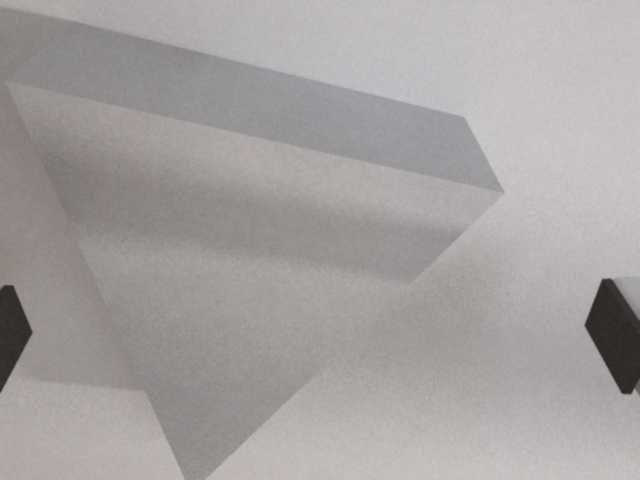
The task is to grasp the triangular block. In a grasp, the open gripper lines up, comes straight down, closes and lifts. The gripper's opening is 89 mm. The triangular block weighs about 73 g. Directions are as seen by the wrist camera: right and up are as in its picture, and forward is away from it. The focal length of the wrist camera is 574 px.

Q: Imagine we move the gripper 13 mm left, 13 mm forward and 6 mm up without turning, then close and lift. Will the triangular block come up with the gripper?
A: Yes

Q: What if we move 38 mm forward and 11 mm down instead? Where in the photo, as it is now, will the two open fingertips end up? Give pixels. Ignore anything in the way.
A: [112, 335] and [512, 330]

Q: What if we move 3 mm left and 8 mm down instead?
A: [2, 362] and [569, 354]
